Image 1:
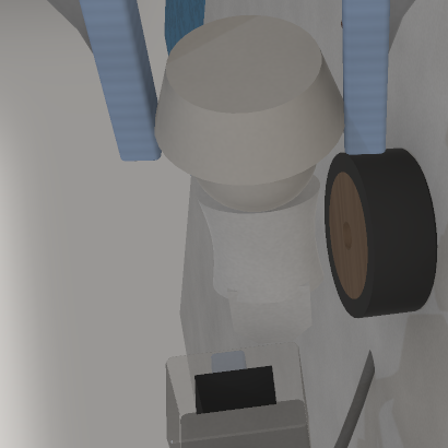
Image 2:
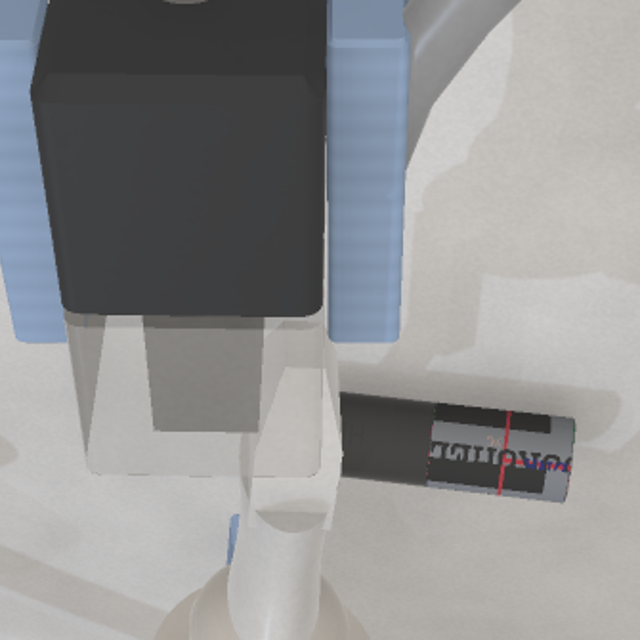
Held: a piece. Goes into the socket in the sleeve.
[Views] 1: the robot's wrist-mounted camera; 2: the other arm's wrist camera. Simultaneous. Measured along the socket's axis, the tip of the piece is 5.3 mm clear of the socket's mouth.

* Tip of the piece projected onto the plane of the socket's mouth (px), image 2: (304, 308)
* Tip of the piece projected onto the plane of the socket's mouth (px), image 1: (276, 349)
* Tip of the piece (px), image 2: (304, 344)
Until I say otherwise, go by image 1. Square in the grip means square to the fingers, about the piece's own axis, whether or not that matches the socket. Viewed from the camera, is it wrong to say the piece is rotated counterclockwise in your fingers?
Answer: No
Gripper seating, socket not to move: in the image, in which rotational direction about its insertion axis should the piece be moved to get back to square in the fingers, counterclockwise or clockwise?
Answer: Clockwise
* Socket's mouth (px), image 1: (234, 389)
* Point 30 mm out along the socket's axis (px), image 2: (222, 555)
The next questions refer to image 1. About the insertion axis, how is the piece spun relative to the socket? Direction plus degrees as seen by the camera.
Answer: CW 3°
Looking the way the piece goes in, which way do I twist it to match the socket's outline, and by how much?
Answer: Counterclockwise, 3°
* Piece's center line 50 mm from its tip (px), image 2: (270, 615)
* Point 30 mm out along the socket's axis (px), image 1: (217, 293)
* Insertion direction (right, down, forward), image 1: [0.06, 0.70, 0.71]
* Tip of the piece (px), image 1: (274, 334)
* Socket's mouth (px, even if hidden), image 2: (211, 372)
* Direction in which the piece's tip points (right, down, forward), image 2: [0.09, -0.64, -0.77]
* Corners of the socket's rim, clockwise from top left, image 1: (194, 375), (272, 365), (276, 404), (196, 414)
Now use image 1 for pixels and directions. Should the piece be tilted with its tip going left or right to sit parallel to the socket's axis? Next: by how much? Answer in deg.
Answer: 0°
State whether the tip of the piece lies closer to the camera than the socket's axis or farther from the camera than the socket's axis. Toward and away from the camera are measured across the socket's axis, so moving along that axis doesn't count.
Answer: Farther
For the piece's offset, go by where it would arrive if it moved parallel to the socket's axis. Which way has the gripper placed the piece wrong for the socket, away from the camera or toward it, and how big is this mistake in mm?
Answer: Away from the camera, 9 mm.
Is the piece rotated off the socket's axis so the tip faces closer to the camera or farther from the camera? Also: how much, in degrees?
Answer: Farther, 5°
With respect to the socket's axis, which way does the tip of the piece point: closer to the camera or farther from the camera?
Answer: Farther
